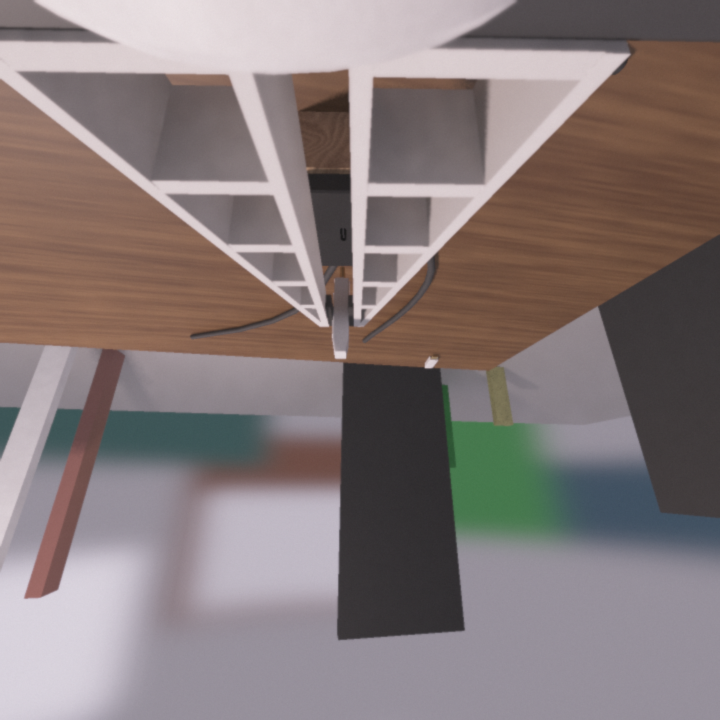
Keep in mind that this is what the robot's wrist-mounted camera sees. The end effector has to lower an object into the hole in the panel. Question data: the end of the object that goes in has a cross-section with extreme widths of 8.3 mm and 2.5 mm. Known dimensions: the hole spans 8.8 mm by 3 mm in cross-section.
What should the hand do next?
It's lined up and straight, so guide it straight in.

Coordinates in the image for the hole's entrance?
[343, 234]

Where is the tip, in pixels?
[342, 271]

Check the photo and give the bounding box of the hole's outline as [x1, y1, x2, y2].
[340, 227, 346, 240]

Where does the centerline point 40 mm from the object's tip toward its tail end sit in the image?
[340, 351]

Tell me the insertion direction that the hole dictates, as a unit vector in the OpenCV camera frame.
[0.00, -0.93, 0.36]

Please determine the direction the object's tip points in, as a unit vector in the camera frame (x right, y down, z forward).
[0.00, -0.94, 0.35]
